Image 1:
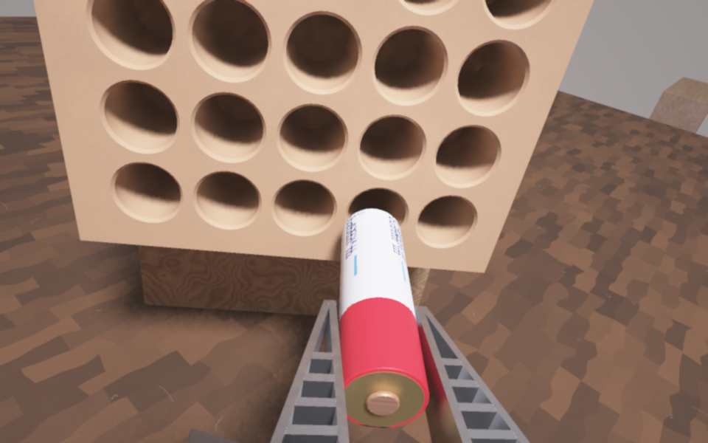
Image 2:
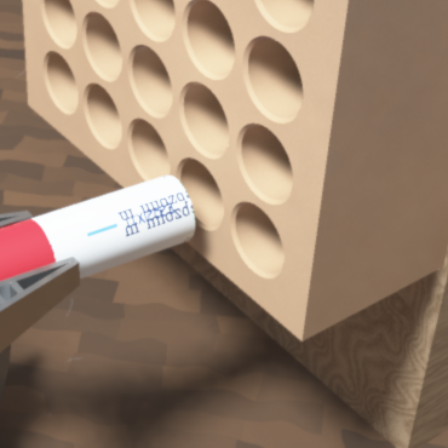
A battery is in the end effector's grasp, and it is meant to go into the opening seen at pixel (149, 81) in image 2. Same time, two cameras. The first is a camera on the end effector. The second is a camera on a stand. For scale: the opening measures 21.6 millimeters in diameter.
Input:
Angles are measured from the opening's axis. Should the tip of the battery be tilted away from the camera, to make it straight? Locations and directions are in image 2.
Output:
Yes

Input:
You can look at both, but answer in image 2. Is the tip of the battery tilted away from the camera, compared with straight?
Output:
No

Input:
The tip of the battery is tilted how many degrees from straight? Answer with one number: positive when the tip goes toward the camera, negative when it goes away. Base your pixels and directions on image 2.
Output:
+3°

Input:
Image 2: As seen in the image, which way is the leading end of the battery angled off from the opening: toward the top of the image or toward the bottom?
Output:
bottom

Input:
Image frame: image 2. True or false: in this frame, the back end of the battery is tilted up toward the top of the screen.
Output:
True

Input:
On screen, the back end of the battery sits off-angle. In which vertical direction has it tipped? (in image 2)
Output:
Up

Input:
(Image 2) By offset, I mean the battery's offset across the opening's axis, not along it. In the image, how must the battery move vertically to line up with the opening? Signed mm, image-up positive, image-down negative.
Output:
+39.2 mm
